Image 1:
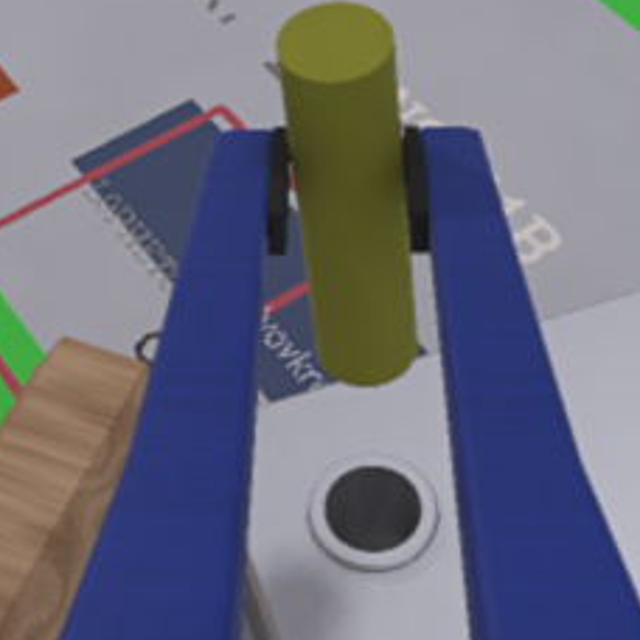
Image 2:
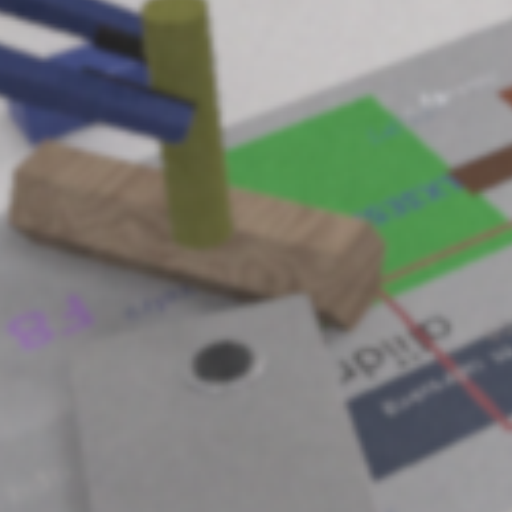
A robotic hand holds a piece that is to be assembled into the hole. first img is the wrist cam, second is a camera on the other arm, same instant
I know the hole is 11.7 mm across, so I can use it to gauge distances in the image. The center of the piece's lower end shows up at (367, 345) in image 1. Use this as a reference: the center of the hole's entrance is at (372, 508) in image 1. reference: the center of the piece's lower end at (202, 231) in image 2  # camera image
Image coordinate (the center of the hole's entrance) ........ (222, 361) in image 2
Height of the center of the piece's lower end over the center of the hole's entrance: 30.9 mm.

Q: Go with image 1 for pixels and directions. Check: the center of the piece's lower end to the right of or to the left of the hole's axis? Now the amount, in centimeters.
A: 0.0 cm
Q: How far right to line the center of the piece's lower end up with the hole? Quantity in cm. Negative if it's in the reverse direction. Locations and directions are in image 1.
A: 0.0
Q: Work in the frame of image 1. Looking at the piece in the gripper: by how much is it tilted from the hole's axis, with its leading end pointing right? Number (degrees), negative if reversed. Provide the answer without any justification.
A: 2.9
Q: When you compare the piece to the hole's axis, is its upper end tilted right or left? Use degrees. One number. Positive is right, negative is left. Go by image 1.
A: -2.9
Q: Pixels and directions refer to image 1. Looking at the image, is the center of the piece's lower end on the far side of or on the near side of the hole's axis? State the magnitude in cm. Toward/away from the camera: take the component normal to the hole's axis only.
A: far side, 0.1 cm
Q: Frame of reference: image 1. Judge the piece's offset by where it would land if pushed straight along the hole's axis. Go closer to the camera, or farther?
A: Closer.
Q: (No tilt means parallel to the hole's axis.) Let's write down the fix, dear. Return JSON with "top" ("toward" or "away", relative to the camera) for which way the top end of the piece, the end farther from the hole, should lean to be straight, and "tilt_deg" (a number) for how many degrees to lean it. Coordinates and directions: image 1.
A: {"top": "toward", "tilt_deg": 2.0}
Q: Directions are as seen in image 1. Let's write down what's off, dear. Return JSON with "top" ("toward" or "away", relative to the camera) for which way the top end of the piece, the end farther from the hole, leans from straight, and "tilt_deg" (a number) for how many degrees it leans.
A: {"top": "away", "tilt_deg": 2.0}
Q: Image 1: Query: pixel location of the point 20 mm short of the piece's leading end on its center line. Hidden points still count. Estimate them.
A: (353, 220)
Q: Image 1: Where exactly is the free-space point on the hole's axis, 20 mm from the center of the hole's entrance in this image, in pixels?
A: (370, 410)
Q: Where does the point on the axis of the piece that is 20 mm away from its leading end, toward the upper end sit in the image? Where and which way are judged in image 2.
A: (190, 135)
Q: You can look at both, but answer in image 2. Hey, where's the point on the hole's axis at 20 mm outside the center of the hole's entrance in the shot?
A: (207, 279)
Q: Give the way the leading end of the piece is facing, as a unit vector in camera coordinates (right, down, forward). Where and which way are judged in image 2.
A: [0.02, 0.82, 0.57]
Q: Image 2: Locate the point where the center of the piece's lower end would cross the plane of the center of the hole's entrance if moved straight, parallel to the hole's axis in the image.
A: (226, 361)
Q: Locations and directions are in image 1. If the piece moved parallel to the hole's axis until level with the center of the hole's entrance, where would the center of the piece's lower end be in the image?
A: (371, 503)
